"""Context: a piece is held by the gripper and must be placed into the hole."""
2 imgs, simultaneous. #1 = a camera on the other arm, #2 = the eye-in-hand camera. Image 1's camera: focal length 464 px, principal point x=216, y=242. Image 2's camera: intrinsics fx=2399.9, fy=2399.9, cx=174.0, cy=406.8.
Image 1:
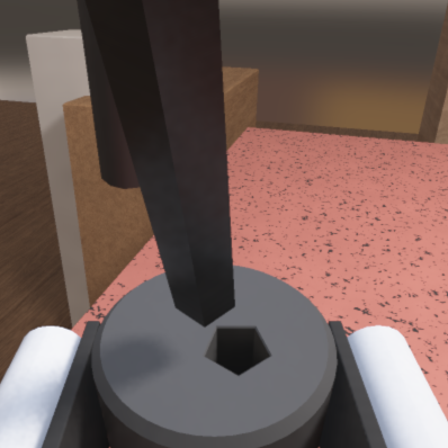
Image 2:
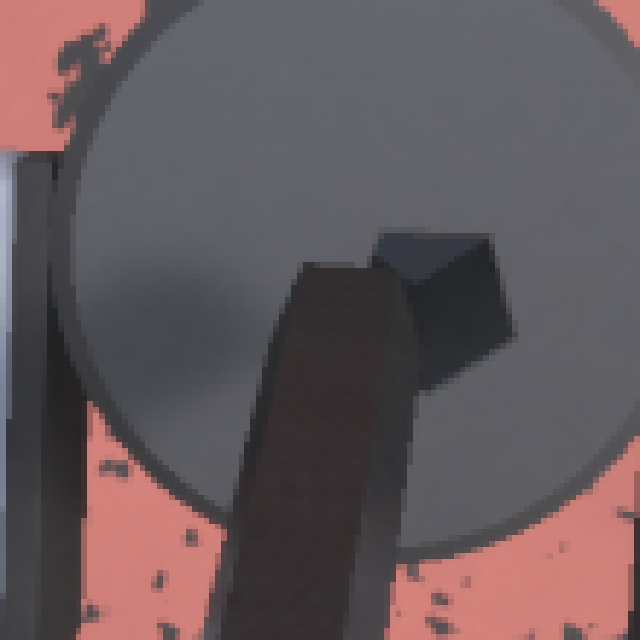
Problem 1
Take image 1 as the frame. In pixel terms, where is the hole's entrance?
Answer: x=237, y=347
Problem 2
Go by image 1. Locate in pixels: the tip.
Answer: x=205, y=298
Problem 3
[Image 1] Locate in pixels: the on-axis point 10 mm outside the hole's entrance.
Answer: x=239, y=291
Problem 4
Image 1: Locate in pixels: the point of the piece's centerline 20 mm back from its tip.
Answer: x=187, y=194
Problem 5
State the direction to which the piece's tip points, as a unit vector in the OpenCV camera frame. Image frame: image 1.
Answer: [0.06, 0.56, 0.82]
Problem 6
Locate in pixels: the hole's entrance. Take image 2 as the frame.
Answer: x=430, y=307
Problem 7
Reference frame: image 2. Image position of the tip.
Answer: x=347, y=323
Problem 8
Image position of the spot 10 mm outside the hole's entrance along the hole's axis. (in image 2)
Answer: x=434, y=341
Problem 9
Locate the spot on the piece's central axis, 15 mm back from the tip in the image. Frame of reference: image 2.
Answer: x=315, y=497
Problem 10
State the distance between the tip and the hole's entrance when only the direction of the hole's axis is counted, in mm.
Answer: 8
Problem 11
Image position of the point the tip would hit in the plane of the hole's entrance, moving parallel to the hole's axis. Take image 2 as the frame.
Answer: x=349, y=295
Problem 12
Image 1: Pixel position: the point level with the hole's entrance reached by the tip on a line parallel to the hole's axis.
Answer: x=206, y=345
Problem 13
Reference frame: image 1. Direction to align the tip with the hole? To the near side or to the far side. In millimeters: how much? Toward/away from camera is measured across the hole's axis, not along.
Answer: 0 mm
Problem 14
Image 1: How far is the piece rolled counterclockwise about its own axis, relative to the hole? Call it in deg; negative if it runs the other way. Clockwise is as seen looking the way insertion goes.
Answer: -1.1
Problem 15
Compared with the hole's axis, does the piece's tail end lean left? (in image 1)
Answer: Yes
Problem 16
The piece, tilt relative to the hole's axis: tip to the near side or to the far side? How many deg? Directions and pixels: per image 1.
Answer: 20.2° to the far side
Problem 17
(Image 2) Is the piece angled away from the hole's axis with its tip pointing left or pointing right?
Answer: Right
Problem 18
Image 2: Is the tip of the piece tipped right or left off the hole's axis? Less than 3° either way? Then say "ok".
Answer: Right
